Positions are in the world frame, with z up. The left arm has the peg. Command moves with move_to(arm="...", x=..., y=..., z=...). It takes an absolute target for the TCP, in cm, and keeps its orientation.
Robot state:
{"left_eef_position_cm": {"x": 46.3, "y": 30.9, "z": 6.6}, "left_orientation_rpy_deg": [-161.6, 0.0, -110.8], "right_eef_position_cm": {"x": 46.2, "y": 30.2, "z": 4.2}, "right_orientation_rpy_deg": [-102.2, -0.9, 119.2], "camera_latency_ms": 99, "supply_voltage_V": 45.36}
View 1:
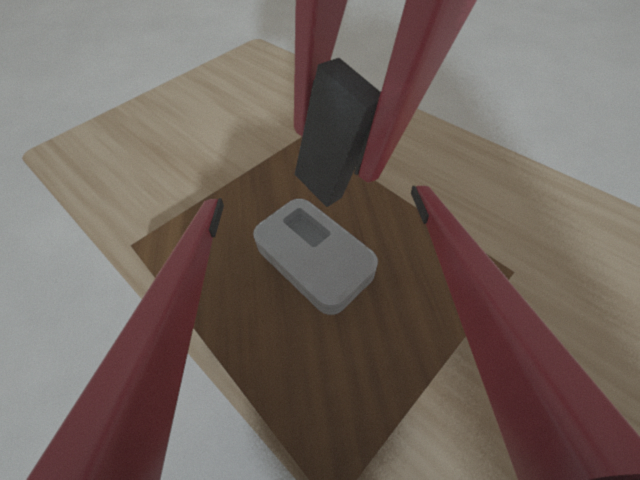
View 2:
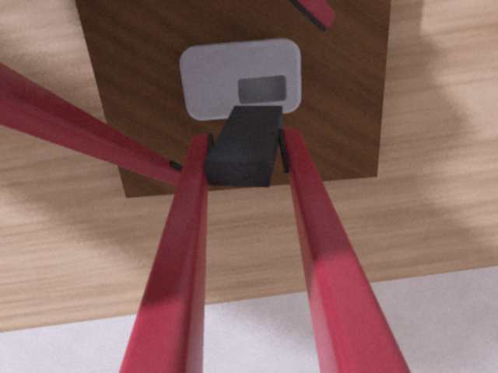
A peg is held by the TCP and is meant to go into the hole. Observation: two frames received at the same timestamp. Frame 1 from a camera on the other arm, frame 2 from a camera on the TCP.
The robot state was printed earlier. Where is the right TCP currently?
{"x": 46.2, "y": 30.2, "z": 4.2}

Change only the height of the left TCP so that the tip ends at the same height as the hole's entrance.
move_to(arm="left", x=46.3, y=30.9, z=4.1)

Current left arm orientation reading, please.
[-161.6, 0.0, -110.8]
